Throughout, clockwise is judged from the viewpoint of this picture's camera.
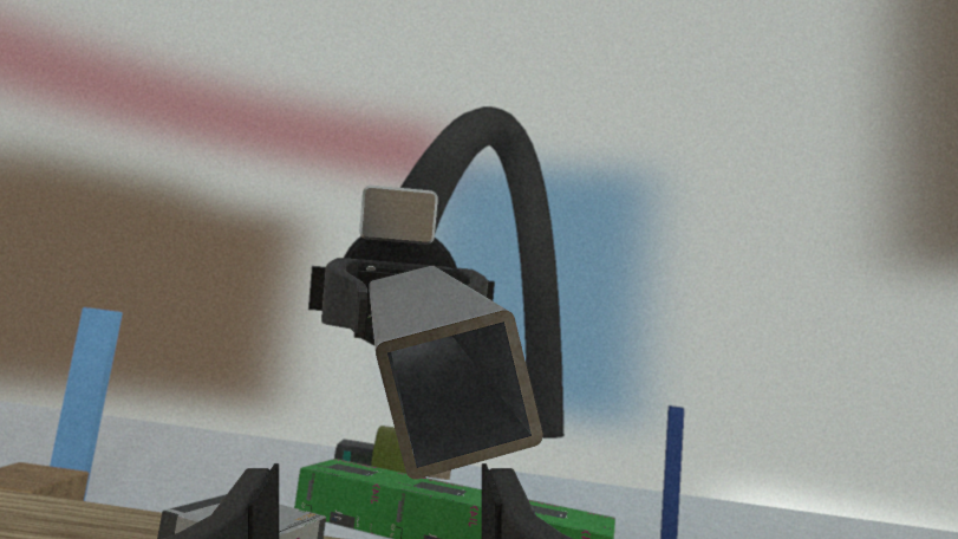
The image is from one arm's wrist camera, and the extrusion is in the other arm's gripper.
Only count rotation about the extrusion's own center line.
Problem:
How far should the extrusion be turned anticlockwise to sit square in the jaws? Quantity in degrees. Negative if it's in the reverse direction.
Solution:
-19

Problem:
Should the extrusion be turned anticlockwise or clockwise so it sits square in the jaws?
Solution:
clockwise
